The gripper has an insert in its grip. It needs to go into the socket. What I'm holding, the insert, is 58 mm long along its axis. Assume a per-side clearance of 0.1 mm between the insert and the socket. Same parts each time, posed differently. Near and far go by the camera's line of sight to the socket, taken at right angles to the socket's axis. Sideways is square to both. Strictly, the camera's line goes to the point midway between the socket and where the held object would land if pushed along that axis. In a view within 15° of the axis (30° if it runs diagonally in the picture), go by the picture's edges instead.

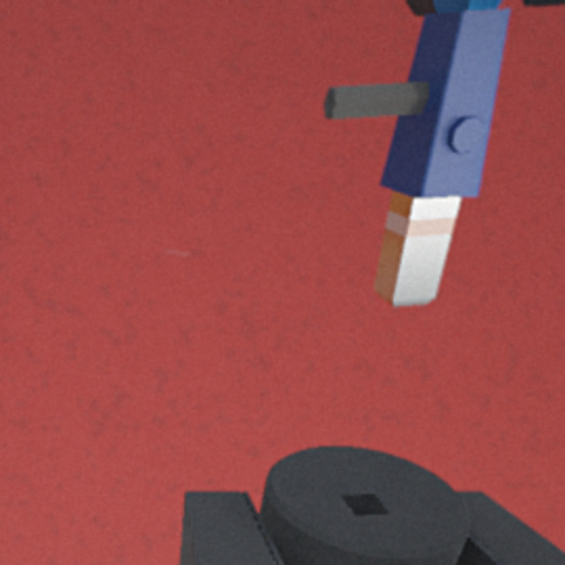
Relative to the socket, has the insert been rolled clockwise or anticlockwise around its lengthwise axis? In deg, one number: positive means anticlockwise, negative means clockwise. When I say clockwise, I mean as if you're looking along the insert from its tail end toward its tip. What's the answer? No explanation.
0
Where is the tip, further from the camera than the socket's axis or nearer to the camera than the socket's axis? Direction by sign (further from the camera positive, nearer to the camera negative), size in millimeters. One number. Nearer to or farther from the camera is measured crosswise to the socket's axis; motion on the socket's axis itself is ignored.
-2.3
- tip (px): [401, 299]
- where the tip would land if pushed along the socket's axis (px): [342, 506]

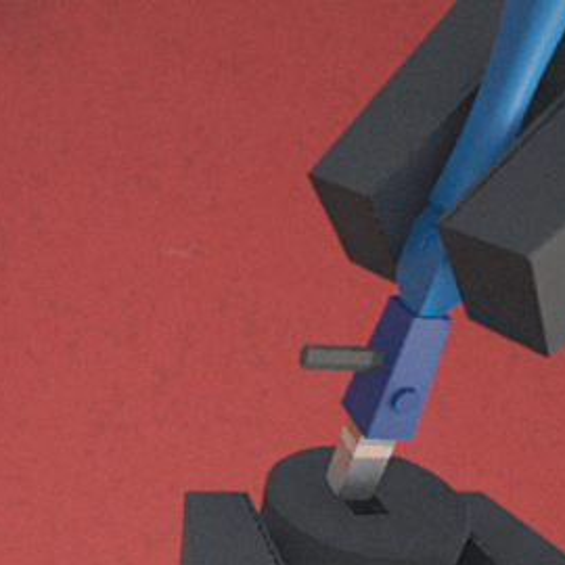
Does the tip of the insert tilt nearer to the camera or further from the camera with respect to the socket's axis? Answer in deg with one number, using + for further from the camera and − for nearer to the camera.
2
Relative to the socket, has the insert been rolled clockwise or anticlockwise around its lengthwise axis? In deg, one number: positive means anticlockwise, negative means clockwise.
-2
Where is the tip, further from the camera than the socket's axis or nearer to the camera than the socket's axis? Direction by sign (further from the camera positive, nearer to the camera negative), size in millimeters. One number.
-1.7
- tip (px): [346, 491]
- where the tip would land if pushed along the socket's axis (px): [342, 504]

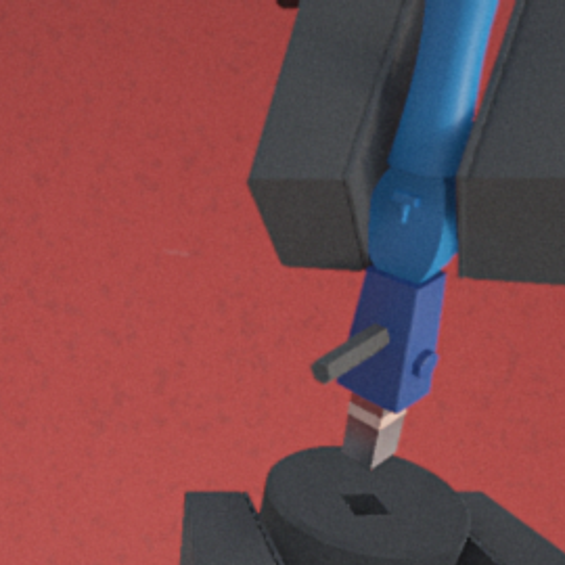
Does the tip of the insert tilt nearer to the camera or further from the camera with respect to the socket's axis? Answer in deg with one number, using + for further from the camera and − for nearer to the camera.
14
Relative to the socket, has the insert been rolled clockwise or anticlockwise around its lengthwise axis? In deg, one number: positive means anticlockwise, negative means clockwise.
28
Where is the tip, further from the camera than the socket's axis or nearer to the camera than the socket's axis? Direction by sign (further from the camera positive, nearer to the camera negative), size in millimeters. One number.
-1.0
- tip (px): [367, 456]
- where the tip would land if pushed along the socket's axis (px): [352, 504]

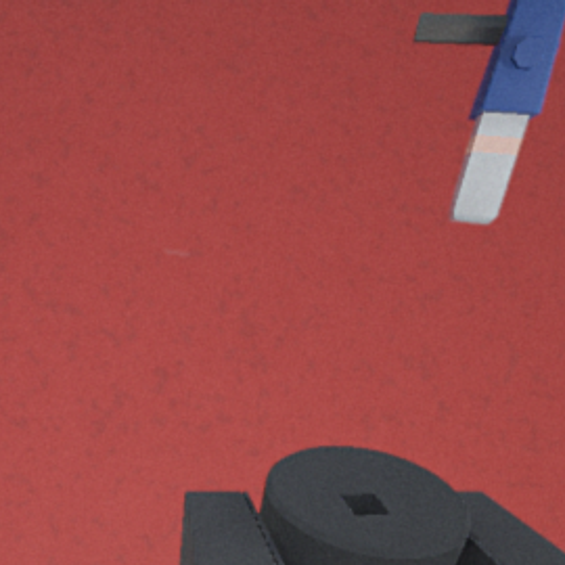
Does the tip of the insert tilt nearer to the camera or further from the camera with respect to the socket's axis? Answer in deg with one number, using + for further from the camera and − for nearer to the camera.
-12
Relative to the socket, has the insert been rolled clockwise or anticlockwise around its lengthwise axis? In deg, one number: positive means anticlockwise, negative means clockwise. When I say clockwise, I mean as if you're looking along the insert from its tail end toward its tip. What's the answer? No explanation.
-26
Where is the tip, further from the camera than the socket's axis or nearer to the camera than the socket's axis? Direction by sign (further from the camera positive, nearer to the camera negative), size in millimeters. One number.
15.1
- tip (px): [469, 221]
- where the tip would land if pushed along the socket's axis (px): [391, 459]

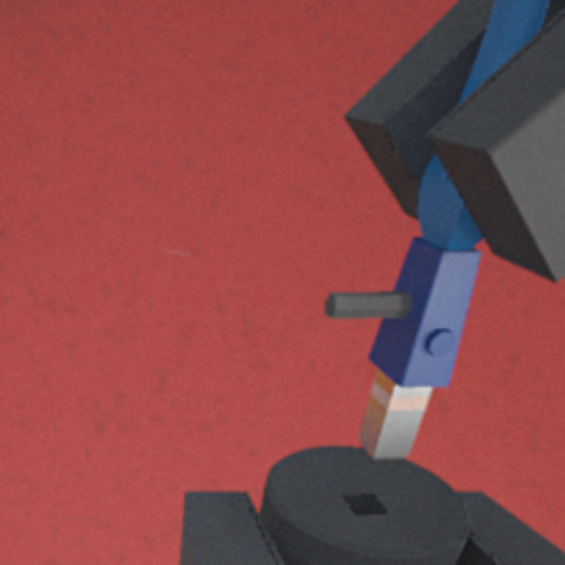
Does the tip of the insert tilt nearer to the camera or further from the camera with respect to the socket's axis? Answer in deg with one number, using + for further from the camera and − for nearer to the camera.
0
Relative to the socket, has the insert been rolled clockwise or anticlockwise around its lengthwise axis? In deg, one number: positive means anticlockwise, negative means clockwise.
0
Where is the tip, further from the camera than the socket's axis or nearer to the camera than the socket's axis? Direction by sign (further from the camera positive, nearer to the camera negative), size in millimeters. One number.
0.0
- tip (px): [381, 451]
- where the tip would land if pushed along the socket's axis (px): [364, 503]

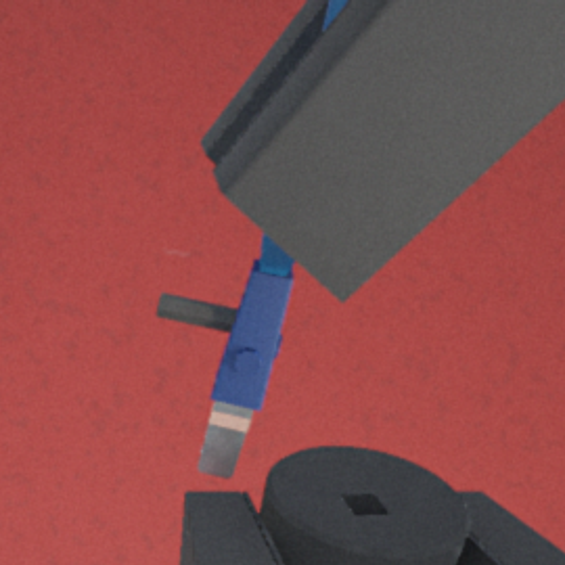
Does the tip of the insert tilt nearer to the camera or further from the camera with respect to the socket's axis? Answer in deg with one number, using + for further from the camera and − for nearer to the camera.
-3
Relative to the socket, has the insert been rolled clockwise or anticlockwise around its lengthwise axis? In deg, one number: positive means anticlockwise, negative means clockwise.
-20
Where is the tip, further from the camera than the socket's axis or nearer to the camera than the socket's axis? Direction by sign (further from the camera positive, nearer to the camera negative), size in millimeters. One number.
-8.6
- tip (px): [214, 469]
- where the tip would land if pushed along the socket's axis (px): [209, 504]

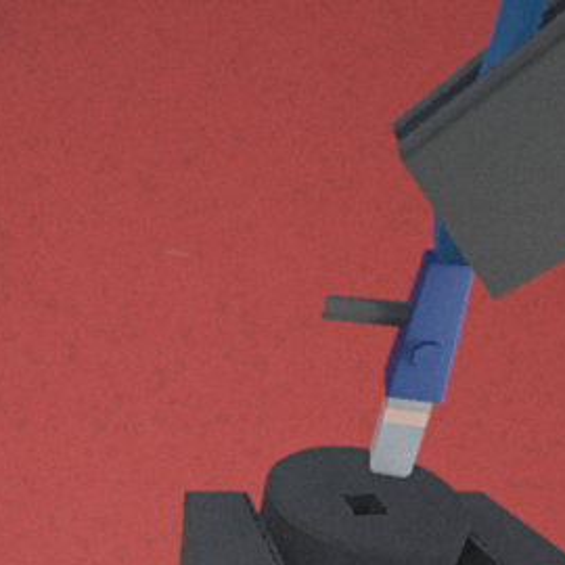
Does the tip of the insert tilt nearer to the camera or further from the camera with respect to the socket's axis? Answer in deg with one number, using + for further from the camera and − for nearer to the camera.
-1
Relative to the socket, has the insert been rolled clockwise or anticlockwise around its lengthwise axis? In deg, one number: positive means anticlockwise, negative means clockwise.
-25
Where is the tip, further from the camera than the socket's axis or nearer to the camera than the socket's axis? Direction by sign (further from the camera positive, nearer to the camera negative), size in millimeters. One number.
-2.1
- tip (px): [388, 467]
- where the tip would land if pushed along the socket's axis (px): [372, 514]

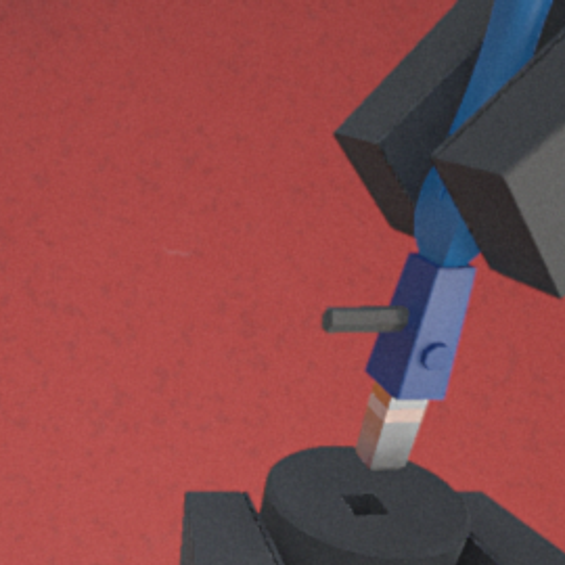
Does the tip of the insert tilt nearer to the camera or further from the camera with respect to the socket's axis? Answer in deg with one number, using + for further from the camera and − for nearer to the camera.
0
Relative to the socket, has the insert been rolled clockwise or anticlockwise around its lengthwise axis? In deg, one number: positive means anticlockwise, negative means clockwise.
0
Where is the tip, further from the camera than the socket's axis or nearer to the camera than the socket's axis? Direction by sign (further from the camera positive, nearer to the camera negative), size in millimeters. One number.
0.0
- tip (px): [377, 462]
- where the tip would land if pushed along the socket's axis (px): [365, 504]
